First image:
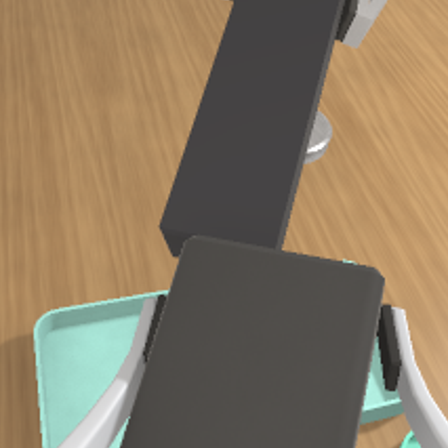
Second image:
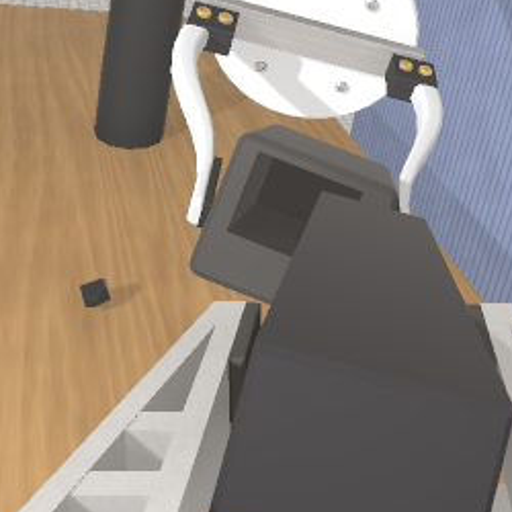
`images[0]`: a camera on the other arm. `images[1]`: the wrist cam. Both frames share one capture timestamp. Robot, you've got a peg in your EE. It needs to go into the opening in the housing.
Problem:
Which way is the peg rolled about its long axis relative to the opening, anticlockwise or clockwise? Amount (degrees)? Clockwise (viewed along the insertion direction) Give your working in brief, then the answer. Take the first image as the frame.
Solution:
Across its leading end, its midline runs from [167, 245] to [269, 268]
Matched to the opening, that would run from [169, 247] to [269, 266]
So it's rolled about 6° anticlockwise
=> anticlockwise, 6°
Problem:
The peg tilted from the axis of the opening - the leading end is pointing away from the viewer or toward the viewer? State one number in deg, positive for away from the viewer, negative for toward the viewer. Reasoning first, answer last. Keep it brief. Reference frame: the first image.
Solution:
Leading end at [218, 256]
50 mm back along its center line: [268, 86]
If it were straight, that would be at [268, 86]
The difference has a component of 0.0 px away from the viewer
At about 2.16 px/mm, that's 0.0 / 2.16 = 0.0 mm
Its tail end leans asin(0.0 / 50) = 0° that way
=> 0
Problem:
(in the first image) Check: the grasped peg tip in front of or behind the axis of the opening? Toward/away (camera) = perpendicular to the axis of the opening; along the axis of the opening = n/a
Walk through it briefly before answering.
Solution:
Leading end at [218, 256], opening at [291, 271]
Gap along the axis ≈ 0.2 mm
Pushed straight in, it lands at [218, 257]
Its miss has a component of 5.3 px away from the viewer
Scale that way ≈ 1.33 px/mm
Offset = 5.3 / 1.33 = 4.0 mm
=> behind
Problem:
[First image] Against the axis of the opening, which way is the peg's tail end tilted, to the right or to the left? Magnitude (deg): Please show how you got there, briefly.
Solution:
Leading end at [218, 256]
50 mm back along its center line: [268, 86]
If it were straight, that would be at [268, 86]
The difference has a component of 0.0 px to the left
At about 3.74 px/mm, that's 0.0 / 3.74 = 0.0 mm
Its tail end leans asin(0.0 / 50) = 0° that way
=> 0°
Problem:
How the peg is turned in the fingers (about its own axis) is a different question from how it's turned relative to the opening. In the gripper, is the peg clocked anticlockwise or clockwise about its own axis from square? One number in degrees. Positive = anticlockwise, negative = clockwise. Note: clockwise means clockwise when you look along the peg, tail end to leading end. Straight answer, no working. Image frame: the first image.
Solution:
-14
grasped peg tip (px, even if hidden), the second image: [364, 238]
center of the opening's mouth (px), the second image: [298, 213]
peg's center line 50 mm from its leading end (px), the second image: [363, 292]
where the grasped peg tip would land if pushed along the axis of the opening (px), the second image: [364, 238]
